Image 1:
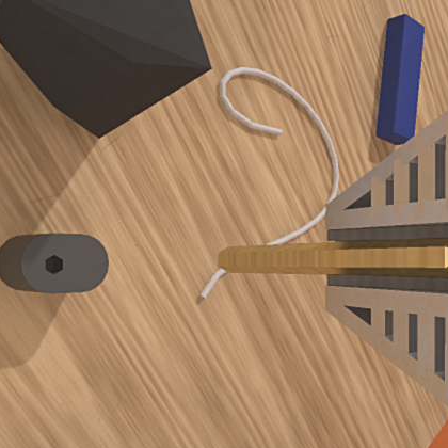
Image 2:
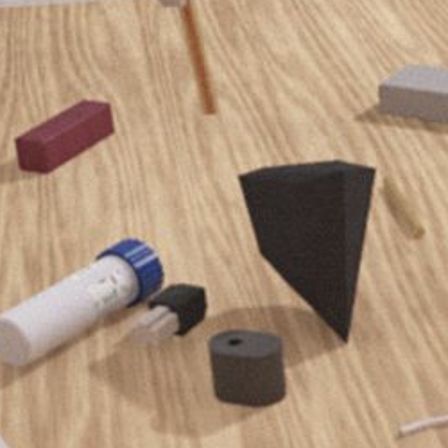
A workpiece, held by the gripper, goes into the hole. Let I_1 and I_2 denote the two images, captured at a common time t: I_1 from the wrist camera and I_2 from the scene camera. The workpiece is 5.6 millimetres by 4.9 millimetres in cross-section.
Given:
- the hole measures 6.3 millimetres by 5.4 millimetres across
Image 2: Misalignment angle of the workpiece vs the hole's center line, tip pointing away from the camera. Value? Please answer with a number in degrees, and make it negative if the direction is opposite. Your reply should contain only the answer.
-4
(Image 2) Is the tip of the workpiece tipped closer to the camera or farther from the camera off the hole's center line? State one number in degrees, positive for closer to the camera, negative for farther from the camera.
4
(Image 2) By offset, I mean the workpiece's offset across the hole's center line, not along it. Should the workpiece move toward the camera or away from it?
toward
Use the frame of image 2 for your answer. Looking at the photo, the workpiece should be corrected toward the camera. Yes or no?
Yes
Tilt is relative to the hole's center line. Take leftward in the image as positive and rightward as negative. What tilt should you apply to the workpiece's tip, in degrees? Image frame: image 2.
7°
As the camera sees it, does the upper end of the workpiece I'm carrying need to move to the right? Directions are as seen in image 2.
Yes
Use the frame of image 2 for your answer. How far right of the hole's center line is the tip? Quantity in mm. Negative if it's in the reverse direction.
0.8
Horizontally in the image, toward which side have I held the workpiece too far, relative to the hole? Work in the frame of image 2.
The right.
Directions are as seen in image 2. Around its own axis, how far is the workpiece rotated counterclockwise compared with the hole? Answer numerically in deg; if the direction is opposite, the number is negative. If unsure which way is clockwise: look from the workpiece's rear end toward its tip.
0
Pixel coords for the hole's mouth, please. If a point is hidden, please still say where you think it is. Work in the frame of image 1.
(54, 264)
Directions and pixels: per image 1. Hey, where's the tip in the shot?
(227, 259)
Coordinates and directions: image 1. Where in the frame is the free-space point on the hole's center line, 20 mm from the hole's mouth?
(83, 265)
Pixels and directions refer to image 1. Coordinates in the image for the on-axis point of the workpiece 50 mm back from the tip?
(387, 257)
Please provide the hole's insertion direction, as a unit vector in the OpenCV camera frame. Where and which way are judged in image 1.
[-0.72, 0.00, 0.70]
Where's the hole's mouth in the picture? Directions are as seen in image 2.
(234, 342)
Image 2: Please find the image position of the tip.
(211, 113)
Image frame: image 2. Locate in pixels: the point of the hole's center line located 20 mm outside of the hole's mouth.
(229, 293)
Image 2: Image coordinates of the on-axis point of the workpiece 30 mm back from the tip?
(191, 26)
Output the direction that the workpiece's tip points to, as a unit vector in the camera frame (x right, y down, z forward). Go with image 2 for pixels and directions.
[0.12, 0.89, 0.43]
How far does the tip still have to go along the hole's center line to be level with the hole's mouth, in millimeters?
87.9 mm
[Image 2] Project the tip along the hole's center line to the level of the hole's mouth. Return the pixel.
(236, 339)
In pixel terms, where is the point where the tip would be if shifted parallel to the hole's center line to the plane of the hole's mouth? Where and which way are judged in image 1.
(53, 258)
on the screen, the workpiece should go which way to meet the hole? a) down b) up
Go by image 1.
a
